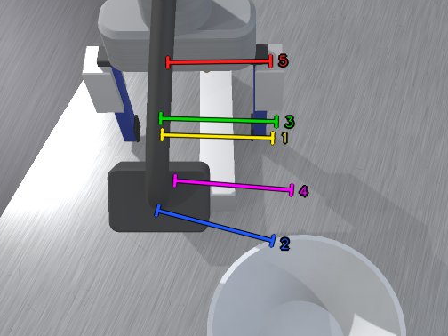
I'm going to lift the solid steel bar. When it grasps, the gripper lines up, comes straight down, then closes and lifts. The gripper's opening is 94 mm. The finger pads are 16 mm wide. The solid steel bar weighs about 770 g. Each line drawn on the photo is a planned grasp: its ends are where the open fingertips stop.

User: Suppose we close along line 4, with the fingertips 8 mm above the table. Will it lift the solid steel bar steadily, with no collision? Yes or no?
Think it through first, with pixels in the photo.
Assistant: Open fingertips: (174, 180) and (291, 190)
Way in: clear.
The fingers overlap it by 19 mm from their tips.
Width at the pads: 30 mm
Once gripped, the pads press on it about 10° from head-on.
Weight: about 770 g
Center of mass: (217, 130), 48 mm horizontally from the middle of where it's gripped
That's more twist than the pads can resist.
Answer: No
